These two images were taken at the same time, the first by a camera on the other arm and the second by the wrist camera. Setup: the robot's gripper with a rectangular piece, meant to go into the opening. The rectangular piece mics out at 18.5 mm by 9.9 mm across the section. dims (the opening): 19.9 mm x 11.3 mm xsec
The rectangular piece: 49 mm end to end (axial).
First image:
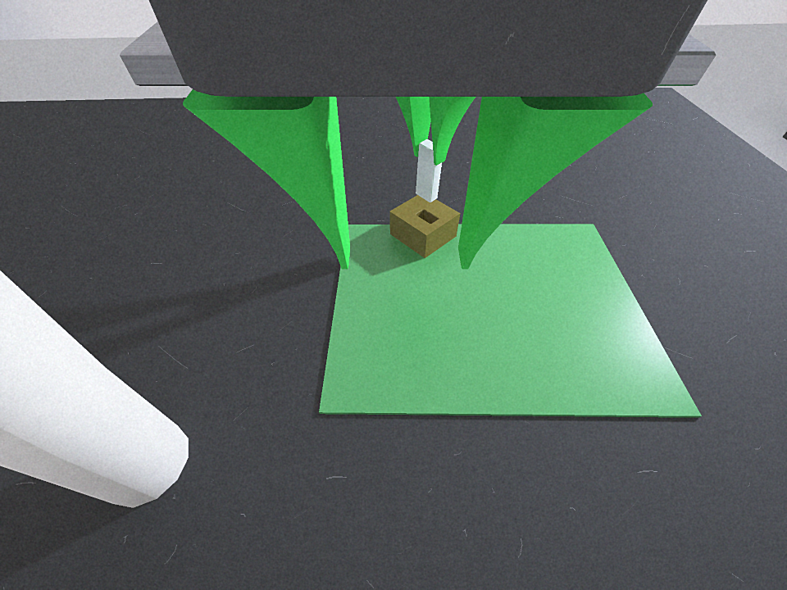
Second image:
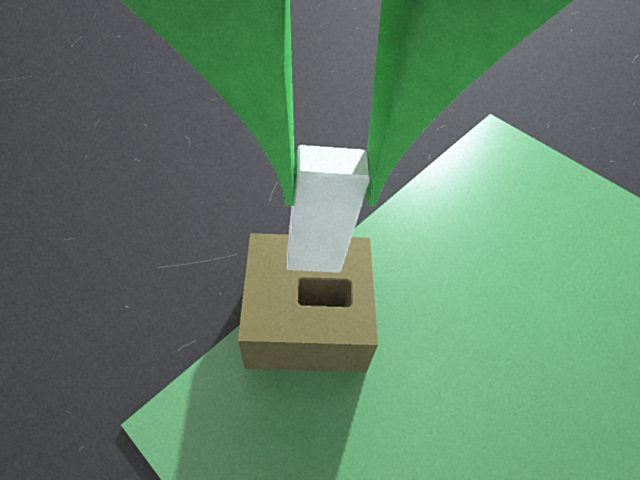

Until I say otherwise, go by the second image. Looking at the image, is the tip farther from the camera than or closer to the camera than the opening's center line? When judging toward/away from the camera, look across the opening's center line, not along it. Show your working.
The second image: tip at [313, 259], opening at [324, 292]
The first image: tip at [426, 196], opening at [427, 216]
Let g be the gap along the axis, d the offset away from the second image's camera, and s the offset to the right in the second image
s ≈ -5.1 mm
In the second image it looks 10.5 mm out along the axis: 0.48 g + 0.88 d + 0.03 s = 10.5
In the first image it looks 17.8 mm out along the axis: 0.79 g + 0.42 d - 0.43 s = 17.8
Solving: g = 18.8 mm, d = 1.9 mm
Final answer: Farther
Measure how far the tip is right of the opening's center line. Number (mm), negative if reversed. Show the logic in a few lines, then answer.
Tip at [313, 259], opening at [324, 292]
Gap along the axis ≈ 18.5 mm
Pushed straight in, it lands at [311, 286]
Its miss has a component of 13.7 px left
Scale that way ≈ 2.67 px/mm
Offset = 13.7 / 2.67 = 5.1 mm
Final answer: -5.1
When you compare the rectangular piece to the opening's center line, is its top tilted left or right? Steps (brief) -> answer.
Tip at [313, 259]
30 mm back along its center line: [324, 206]
If it were straight, that would be at [318, 203]
The difference has a component of 6.3 px right
At about 3.47 px/mm, that's 6.3 / 3.47 = 1.8 mm
Its top leans asin(1.8 / 30) = 3° that way, so its tip points left
Final answer: Right
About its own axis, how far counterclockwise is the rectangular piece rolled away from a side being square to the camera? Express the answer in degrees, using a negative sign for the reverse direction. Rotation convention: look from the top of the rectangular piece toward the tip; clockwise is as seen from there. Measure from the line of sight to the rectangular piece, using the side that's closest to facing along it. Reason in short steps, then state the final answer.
Across its tip, its midline runs from [288, 258] to [338, 260]
Square to the camera, that would run from [289, 254] to [338, 264]
So it's rolled about 10° counterclockwise
Final answer: +10
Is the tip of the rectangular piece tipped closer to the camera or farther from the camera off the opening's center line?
Farther
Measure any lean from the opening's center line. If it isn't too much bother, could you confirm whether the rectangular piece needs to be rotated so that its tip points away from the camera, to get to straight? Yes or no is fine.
No
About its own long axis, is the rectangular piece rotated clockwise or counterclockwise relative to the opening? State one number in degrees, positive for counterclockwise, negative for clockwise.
+1
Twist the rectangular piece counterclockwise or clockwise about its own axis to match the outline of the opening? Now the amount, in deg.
Clockwise, 1 degree
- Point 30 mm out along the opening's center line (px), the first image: [429, 188]
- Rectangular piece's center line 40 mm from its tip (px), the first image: [430, 156]
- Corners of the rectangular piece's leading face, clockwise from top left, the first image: [416, 193], [422, 189], [436, 198], [430, 202]
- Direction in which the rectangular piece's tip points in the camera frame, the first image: [0.00, 0.59, 0.81]
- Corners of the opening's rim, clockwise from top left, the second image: [298, 278], [350, 280], [351, 306], [297, 305]
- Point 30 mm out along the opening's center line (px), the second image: [330, 246]
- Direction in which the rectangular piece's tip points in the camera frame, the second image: [-0.10, 0.55, 0.83]
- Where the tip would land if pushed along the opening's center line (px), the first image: [425, 212]
